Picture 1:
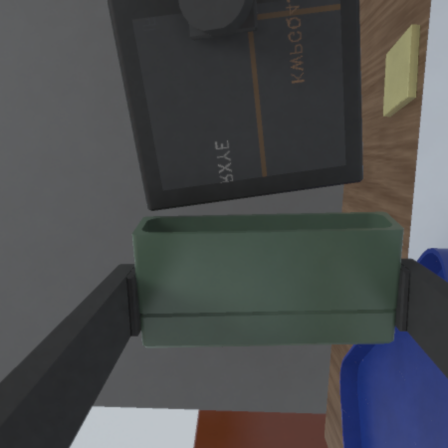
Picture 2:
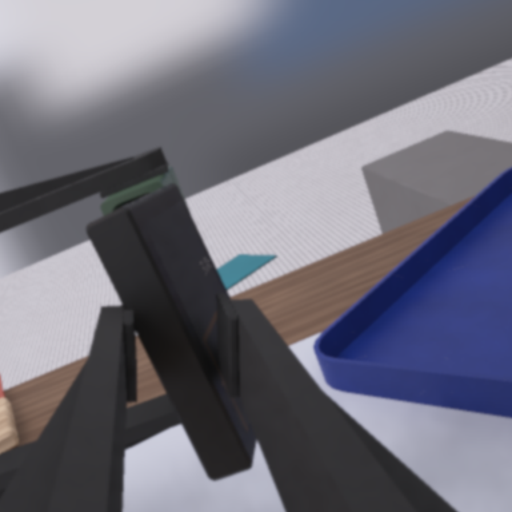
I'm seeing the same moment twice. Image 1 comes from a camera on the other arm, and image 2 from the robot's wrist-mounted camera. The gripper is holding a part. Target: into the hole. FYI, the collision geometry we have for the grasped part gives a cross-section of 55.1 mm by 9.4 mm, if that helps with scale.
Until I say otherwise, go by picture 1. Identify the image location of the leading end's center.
(254, 192)

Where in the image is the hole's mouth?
(266, 222)

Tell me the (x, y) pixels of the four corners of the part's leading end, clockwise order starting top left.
(152, 202), (352, 174), (361, 182), (150, 211)

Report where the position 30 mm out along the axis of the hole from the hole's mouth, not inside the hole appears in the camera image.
(265, 92)

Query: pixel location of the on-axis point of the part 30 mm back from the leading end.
(241, 69)

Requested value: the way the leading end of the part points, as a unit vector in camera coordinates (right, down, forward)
[0.12, 0.91, 0.40]

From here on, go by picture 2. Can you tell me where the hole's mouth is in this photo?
(175, 303)

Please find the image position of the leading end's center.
(206, 289)

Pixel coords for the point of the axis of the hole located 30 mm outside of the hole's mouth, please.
(163, 347)

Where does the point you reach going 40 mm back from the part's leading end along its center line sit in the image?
(177, 337)

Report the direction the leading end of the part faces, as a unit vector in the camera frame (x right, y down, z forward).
[0.23, -0.25, 0.94]

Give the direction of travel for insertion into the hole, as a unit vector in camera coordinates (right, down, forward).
[0.13, -0.32, 0.94]

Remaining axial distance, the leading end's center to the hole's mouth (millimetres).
5 mm

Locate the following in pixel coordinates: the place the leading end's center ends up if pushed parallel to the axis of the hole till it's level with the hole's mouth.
(207, 283)

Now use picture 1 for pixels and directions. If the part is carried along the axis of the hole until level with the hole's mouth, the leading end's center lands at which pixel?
(255, 212)

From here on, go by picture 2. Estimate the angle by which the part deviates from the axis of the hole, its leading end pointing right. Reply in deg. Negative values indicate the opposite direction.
6.2

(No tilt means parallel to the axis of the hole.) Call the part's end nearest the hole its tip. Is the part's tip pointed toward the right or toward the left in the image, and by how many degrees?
Toward the right, 6.2°

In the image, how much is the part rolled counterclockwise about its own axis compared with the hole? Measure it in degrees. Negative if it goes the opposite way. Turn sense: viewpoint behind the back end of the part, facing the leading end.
5.0

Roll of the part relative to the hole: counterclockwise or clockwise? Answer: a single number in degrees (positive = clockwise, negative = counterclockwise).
-5.0

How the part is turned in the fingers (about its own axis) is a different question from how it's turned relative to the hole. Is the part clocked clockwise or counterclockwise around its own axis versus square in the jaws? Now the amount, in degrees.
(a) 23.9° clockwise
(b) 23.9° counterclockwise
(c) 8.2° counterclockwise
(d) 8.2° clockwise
b

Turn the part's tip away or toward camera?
toward

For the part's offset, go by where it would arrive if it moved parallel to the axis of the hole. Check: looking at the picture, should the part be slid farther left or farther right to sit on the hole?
Farther left

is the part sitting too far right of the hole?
yes

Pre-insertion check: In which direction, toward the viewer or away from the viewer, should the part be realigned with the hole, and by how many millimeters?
Away from the viewer, 7 mm
